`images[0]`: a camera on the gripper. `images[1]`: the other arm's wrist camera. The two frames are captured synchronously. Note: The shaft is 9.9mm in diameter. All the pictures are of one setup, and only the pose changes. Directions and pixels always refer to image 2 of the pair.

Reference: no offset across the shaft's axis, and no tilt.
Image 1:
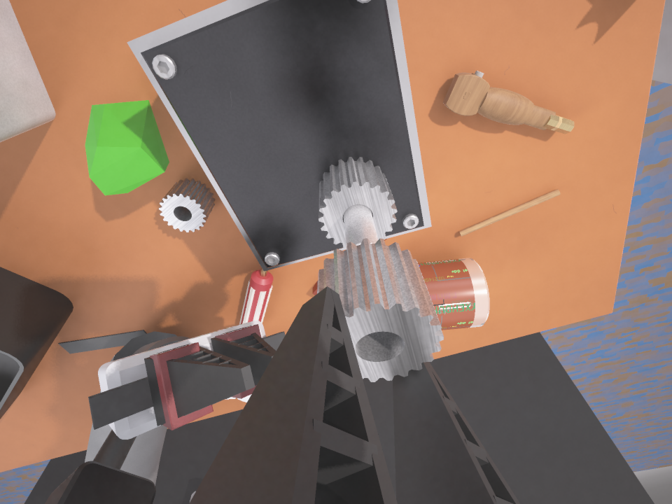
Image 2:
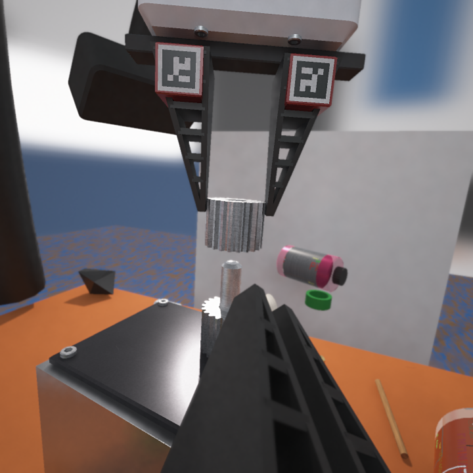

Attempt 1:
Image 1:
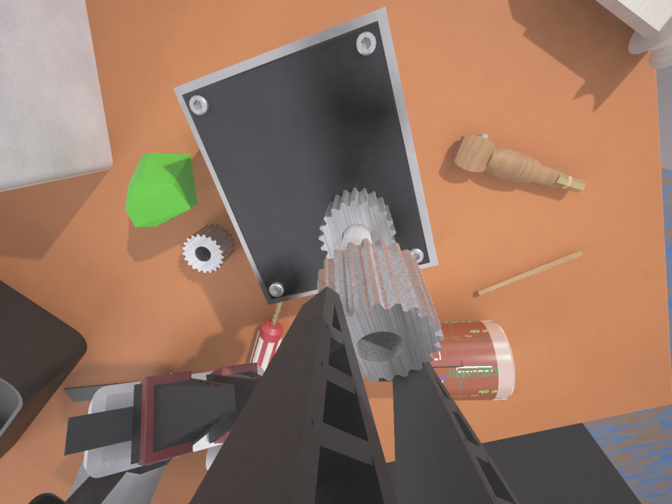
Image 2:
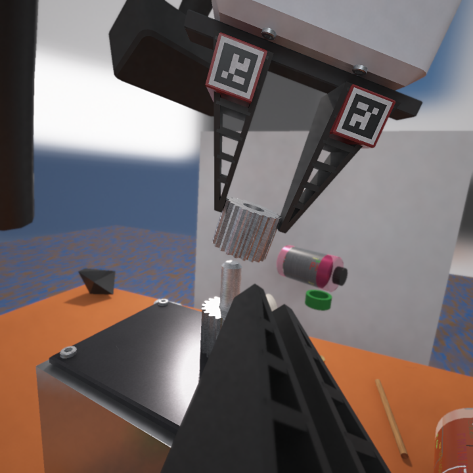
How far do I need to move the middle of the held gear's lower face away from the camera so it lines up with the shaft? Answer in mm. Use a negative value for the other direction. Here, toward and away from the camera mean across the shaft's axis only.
-1.7
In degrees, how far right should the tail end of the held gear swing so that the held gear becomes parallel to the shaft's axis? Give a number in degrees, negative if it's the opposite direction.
-15
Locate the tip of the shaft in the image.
(232, 262)
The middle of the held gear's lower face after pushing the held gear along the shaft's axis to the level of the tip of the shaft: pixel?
(238, 261)

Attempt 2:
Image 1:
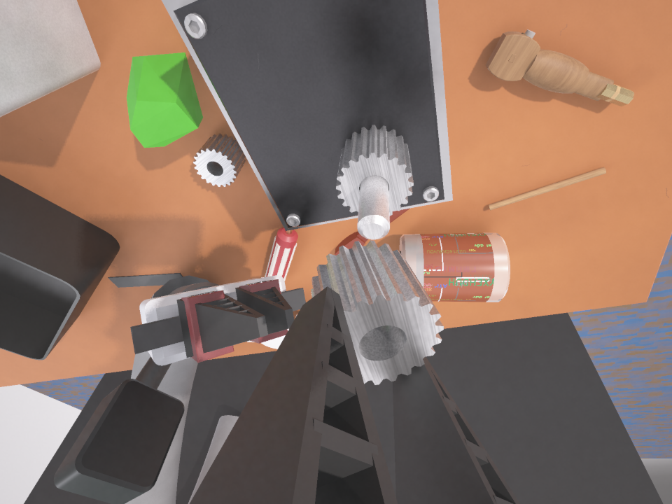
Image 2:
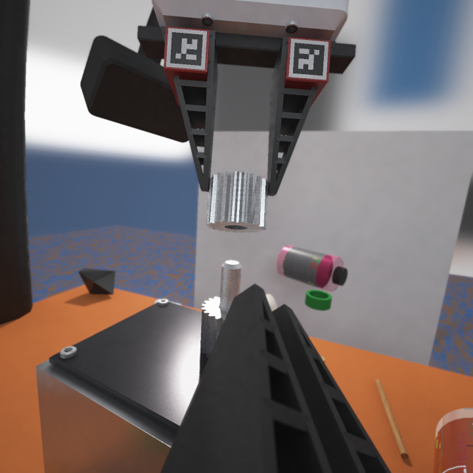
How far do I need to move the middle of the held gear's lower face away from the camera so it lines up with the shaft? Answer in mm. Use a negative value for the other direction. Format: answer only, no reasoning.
4.6
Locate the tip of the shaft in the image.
(232, 262)
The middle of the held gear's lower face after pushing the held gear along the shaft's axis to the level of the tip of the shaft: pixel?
(233, 265)

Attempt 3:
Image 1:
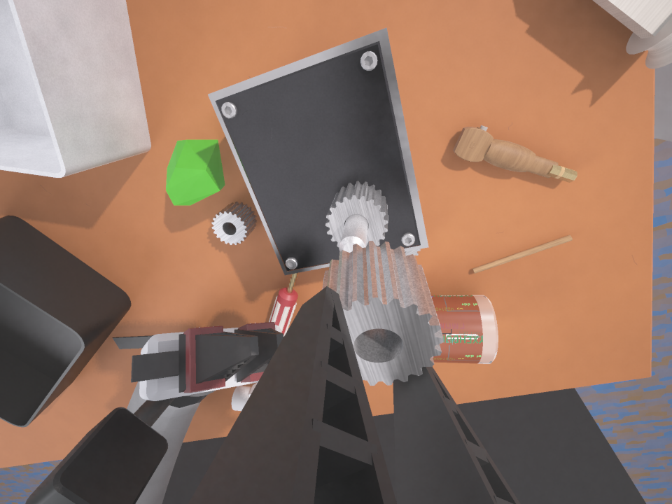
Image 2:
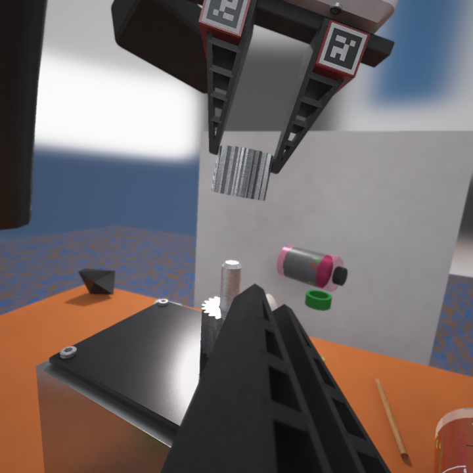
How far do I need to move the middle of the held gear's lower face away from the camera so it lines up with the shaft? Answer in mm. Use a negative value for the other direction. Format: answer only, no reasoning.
-10.8
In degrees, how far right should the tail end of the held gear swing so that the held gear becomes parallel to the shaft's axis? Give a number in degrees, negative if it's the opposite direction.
-6
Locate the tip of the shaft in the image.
(232, 262)
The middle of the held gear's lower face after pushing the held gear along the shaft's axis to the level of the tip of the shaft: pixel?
(234, 256)

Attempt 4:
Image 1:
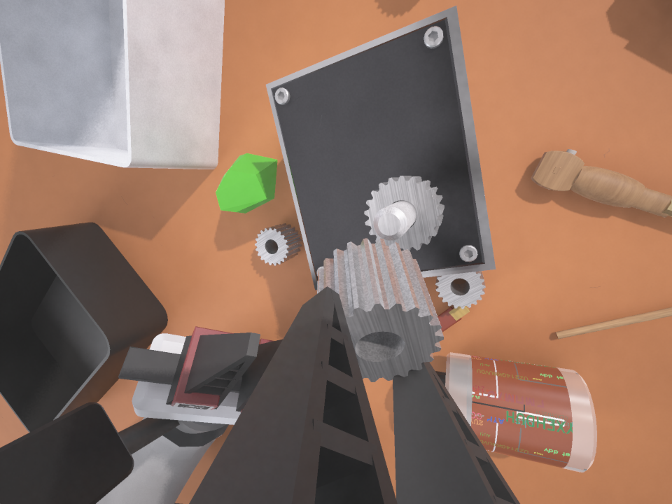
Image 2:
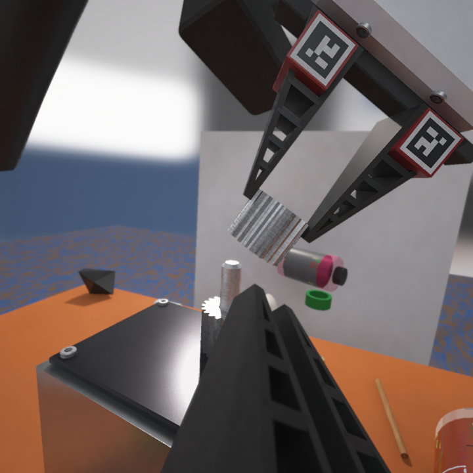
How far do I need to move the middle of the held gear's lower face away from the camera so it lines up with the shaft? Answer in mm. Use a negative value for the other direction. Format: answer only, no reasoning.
10.5
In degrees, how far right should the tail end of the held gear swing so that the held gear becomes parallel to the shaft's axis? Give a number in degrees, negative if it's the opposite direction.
-32
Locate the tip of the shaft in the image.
(232, 262)
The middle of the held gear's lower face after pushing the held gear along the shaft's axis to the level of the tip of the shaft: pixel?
(250, 270)
